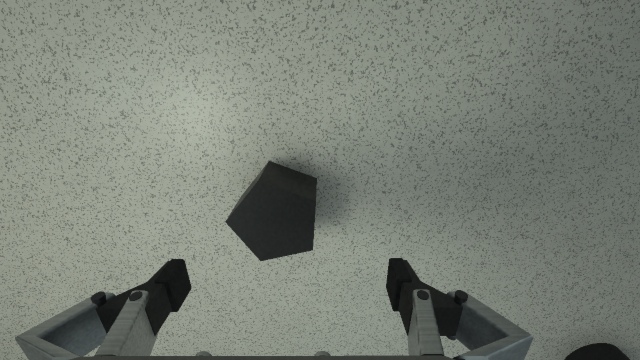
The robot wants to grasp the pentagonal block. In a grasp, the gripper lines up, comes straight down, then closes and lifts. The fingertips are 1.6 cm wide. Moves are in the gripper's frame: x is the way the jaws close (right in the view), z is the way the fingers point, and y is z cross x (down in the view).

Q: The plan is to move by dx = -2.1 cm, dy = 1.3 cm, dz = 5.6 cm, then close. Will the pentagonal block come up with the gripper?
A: No.
